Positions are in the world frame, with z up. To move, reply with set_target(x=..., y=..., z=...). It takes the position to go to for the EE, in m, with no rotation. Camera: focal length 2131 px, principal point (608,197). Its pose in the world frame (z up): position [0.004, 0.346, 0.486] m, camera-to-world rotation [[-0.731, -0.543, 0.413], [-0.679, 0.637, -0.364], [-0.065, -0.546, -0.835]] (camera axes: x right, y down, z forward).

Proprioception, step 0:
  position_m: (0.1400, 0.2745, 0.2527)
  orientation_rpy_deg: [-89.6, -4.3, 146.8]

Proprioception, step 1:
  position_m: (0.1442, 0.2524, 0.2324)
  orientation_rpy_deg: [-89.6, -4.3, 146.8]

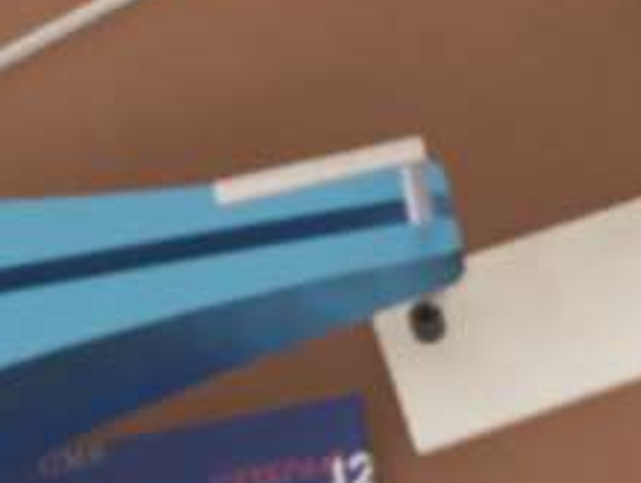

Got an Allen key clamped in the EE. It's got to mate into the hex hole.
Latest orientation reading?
[-89.6, -4.3, 146.8]

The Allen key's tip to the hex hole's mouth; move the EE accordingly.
set_target(x=0.1476, y=0.2532, z=0.2244)

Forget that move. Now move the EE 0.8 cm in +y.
set_target(x=0.1442, y=0.2604, z=0.2324)
